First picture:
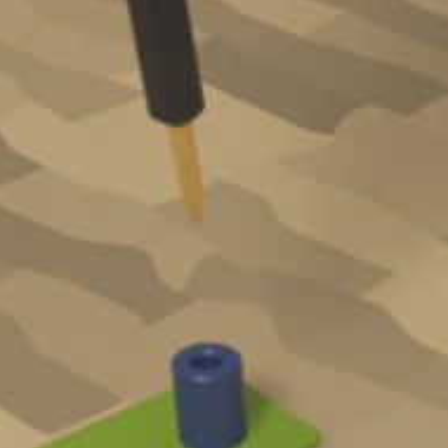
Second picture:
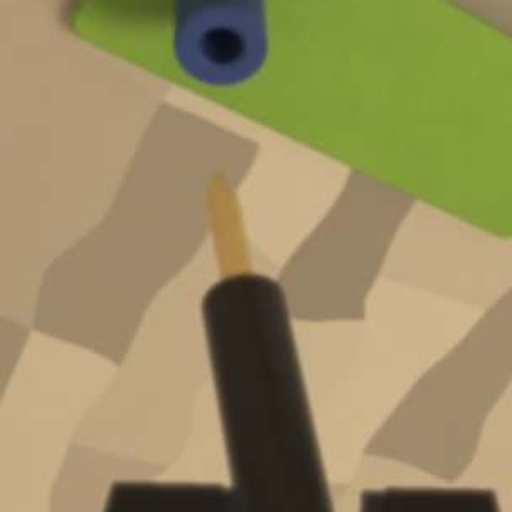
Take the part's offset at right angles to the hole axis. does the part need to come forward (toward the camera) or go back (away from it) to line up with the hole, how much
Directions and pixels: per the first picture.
forward, 0.7 mm

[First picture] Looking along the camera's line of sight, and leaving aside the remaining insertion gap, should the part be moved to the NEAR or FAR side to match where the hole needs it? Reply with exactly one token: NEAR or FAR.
NEAR

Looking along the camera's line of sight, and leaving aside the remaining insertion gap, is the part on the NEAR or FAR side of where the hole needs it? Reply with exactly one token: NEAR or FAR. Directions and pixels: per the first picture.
FAR

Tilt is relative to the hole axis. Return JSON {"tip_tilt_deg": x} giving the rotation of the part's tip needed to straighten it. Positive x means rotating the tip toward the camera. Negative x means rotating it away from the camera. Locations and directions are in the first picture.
{"tip_tilt_deg": 5}

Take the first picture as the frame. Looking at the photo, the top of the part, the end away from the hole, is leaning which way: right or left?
left

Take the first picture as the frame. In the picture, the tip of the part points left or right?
right

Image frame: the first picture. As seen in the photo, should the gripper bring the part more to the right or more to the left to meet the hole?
It should bring it more to the left.
